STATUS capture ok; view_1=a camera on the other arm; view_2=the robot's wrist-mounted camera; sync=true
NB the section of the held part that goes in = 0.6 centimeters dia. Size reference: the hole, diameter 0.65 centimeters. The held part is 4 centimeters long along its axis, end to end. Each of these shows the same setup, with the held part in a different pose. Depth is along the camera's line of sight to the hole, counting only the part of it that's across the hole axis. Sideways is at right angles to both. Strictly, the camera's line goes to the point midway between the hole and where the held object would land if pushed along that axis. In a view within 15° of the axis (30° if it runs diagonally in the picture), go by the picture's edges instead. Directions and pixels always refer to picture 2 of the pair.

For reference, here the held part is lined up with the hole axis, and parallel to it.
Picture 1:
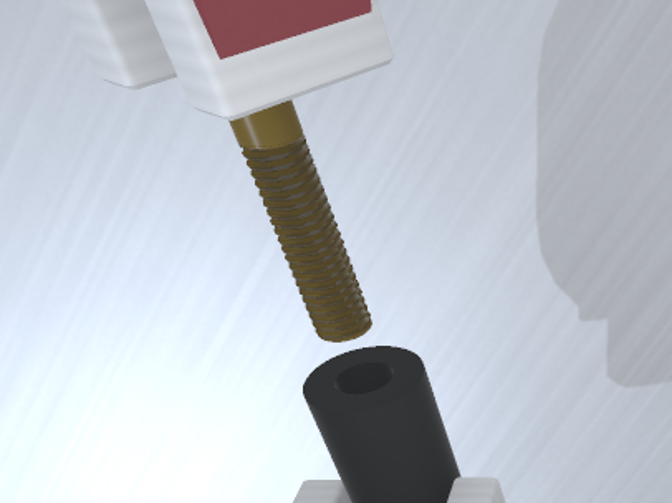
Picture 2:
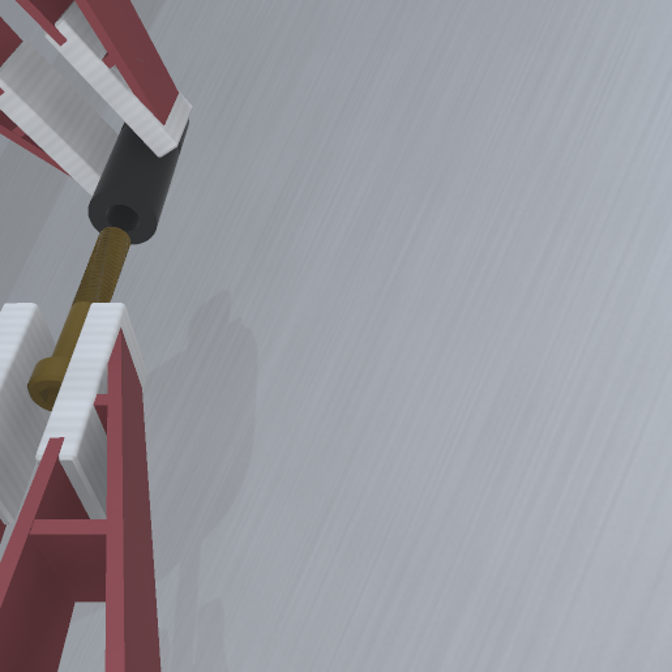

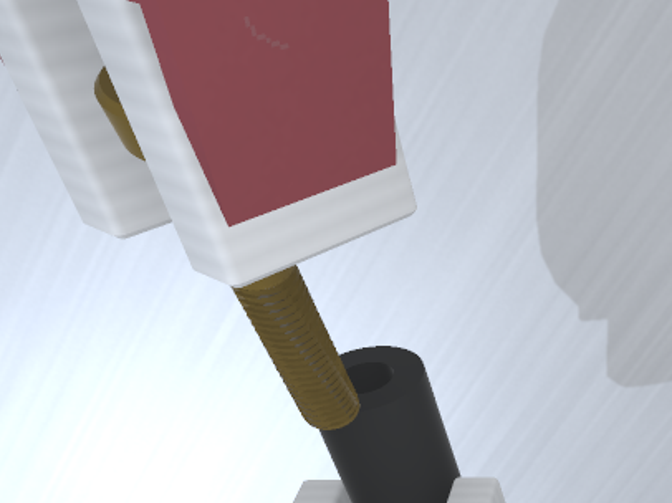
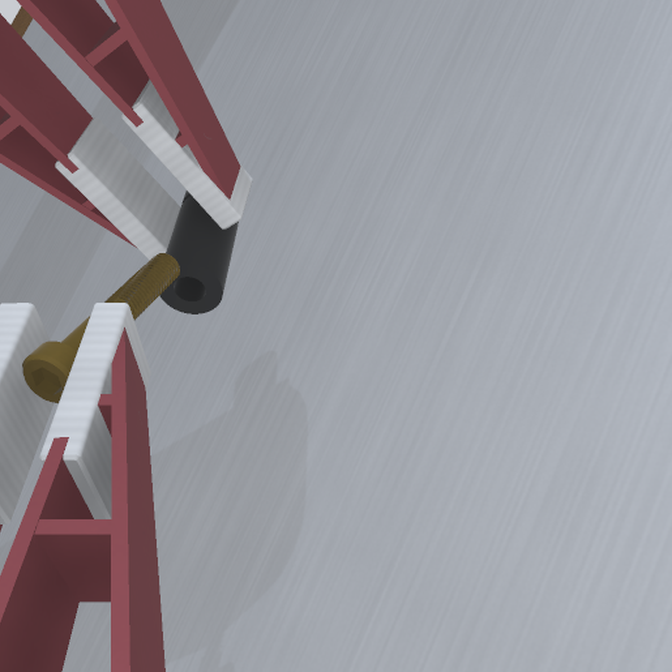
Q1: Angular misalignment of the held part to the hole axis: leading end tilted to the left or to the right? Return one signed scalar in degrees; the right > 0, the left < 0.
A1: 17

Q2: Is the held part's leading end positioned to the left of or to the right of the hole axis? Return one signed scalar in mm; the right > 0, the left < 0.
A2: -5.6

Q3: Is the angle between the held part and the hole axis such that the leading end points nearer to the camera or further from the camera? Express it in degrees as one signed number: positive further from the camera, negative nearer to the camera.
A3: 4

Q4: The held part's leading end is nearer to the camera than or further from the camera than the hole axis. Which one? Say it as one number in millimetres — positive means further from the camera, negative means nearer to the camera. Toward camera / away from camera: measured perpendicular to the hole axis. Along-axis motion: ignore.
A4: -4.9

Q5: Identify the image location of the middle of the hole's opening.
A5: (189, 289)

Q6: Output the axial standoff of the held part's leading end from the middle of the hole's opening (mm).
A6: 1.0 mm

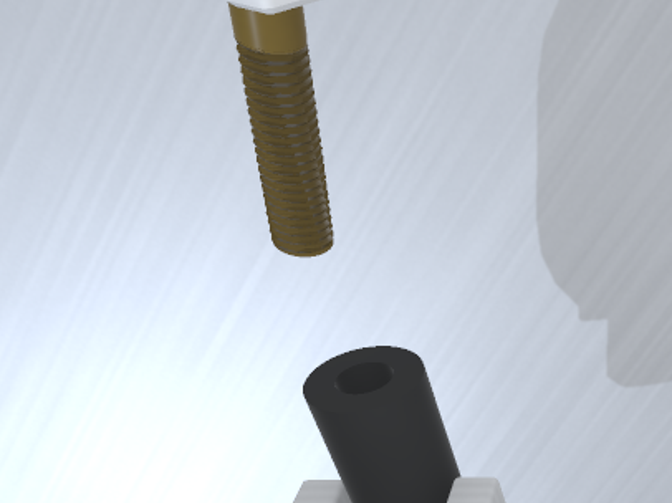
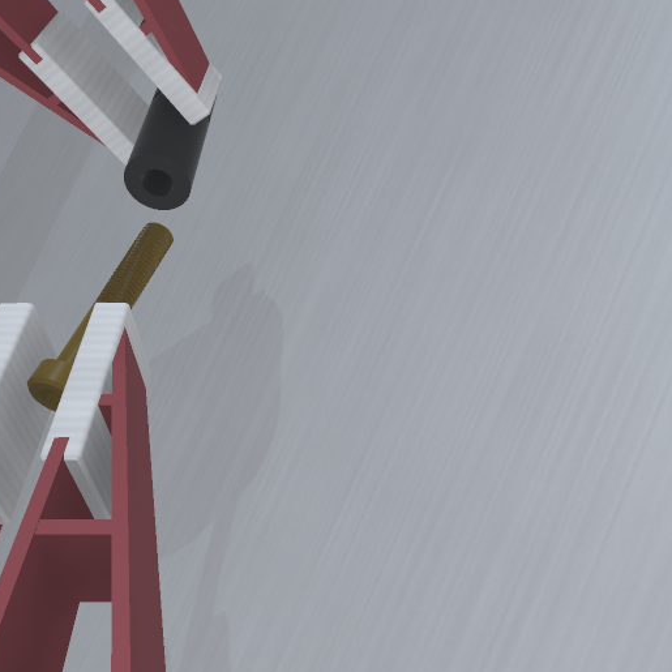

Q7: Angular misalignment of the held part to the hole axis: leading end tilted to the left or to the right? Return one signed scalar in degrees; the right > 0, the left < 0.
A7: 11

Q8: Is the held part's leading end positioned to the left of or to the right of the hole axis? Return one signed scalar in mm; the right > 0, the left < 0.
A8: 3.2

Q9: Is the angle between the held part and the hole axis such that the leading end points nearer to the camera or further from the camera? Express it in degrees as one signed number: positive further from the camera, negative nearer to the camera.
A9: -10

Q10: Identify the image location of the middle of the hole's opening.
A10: (157, 183)

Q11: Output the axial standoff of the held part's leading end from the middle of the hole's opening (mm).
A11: 15.5 mm
